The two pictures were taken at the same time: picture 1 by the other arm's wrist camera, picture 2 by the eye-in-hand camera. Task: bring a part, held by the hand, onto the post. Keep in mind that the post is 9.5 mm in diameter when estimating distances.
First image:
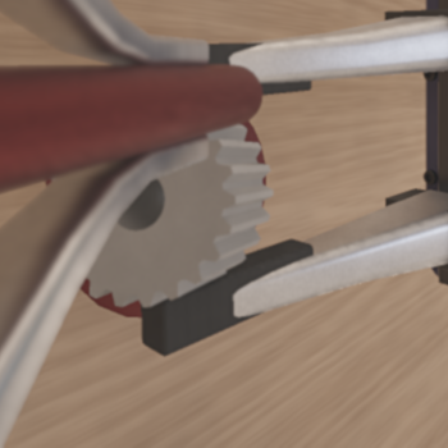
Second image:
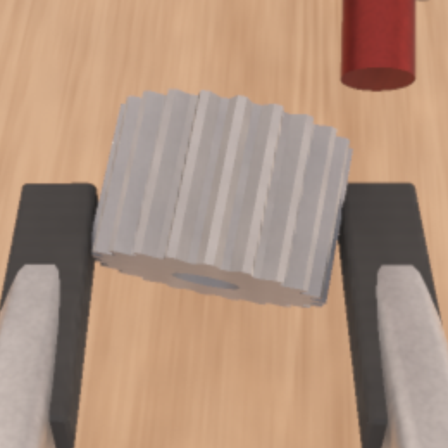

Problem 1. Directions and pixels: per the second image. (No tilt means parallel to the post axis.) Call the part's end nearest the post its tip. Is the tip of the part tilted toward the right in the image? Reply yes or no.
yes
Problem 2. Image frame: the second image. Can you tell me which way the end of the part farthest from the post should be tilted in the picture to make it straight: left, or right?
Right
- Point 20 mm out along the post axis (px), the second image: [375, 234]
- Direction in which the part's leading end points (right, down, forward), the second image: [0.20, -0.96, 0.20]
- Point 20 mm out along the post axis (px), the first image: [269, 89]
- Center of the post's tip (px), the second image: [377, 79]
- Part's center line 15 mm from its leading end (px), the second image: [215, 231]
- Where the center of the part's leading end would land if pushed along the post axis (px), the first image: [128, 203]
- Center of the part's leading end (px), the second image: [235, 131]
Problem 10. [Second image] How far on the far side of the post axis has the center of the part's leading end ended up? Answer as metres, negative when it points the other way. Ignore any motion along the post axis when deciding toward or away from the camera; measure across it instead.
+0.0164
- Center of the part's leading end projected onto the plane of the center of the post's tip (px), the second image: [236, 114]
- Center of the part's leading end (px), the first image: [136, 200]
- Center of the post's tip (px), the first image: [233, 94]
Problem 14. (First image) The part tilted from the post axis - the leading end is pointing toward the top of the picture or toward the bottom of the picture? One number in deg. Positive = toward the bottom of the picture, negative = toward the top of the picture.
-8
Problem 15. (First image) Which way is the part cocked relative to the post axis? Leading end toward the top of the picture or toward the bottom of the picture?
Up
